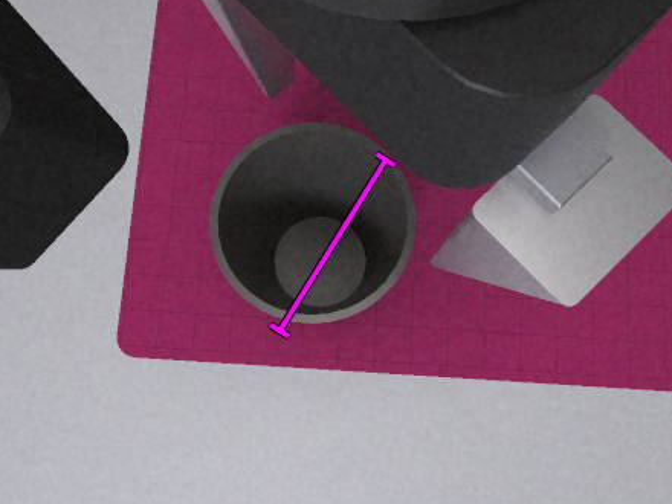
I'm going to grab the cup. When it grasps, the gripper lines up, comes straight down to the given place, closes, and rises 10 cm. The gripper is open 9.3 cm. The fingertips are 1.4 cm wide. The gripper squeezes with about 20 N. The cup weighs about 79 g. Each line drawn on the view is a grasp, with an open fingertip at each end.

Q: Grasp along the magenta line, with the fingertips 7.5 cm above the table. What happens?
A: It's held firmly, and lifts cleanly.
